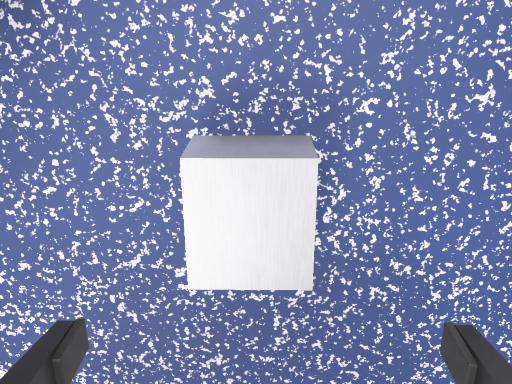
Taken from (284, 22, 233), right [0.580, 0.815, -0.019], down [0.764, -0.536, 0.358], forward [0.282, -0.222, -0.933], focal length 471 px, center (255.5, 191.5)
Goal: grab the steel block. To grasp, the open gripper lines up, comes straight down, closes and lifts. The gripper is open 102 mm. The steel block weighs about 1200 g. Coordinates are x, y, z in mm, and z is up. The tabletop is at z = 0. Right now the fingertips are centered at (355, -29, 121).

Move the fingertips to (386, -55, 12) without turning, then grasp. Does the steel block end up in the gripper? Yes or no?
No
